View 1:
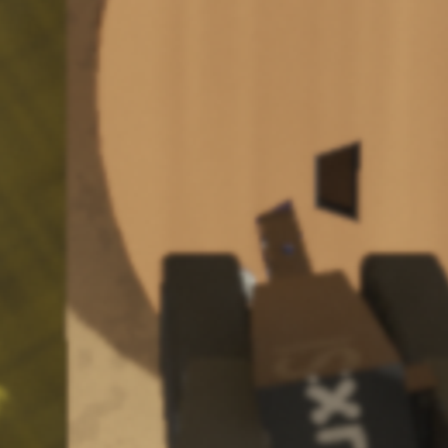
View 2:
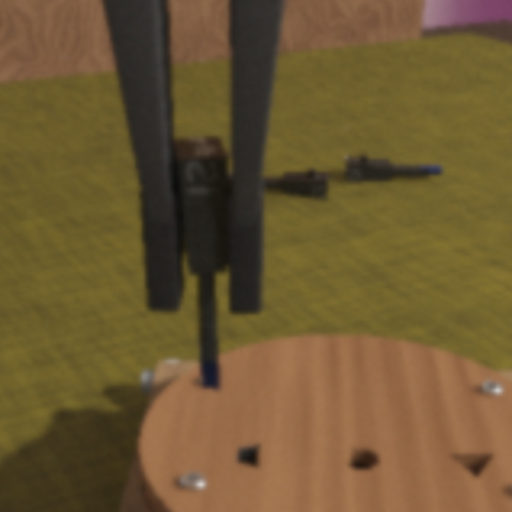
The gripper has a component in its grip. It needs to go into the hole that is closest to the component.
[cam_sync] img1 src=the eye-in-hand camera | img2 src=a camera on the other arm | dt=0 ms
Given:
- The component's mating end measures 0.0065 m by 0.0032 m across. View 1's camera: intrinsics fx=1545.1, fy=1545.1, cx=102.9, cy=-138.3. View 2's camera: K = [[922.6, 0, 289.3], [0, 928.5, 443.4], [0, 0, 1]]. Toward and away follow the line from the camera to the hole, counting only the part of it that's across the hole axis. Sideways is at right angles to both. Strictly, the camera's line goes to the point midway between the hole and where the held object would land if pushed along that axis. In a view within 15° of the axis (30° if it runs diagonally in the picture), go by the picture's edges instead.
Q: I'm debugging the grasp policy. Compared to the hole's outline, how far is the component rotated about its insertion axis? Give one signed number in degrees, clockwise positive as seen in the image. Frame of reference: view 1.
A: -11°
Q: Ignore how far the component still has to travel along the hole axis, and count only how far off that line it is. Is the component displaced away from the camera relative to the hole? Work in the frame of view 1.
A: No
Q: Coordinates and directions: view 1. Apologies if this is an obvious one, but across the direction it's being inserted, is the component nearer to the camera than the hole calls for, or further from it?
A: nearer
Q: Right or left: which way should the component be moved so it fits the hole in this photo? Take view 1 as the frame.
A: right
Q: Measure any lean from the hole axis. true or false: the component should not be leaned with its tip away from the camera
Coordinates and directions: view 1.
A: true
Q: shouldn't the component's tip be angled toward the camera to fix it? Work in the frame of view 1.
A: yes
